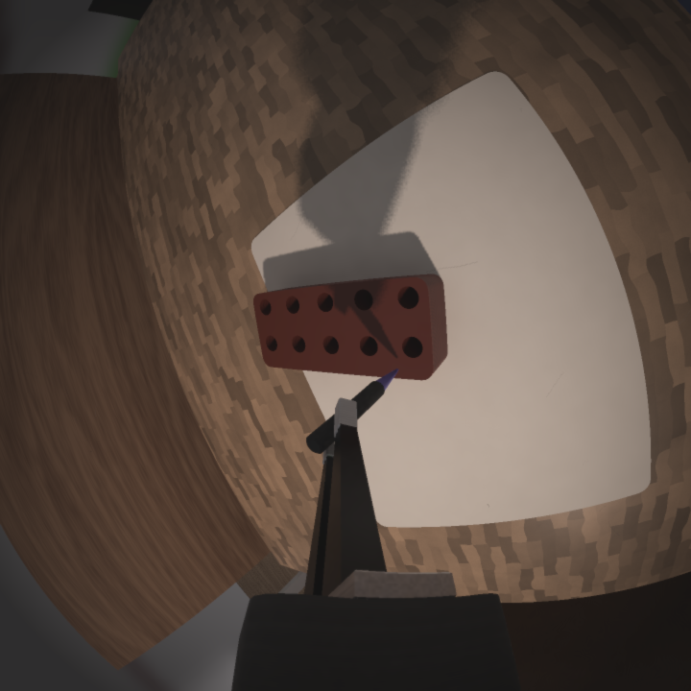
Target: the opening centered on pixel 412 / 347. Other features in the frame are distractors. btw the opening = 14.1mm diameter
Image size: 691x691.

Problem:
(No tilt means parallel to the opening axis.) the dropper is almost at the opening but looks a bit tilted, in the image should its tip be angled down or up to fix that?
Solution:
its tip should be angled down.
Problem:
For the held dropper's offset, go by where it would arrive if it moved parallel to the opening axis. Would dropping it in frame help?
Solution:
No
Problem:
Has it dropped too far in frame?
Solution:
Yes
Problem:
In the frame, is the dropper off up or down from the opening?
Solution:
down
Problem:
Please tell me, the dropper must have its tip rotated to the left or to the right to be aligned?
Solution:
To the left.
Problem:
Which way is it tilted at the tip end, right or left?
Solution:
right
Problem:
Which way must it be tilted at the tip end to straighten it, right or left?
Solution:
left
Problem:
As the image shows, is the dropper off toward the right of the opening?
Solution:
No
